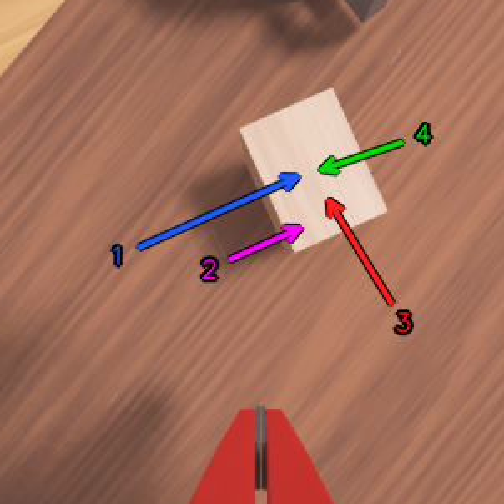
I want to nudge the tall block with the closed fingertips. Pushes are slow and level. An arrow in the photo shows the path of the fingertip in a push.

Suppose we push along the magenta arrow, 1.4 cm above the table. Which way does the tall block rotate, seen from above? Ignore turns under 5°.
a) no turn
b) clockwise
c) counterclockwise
c
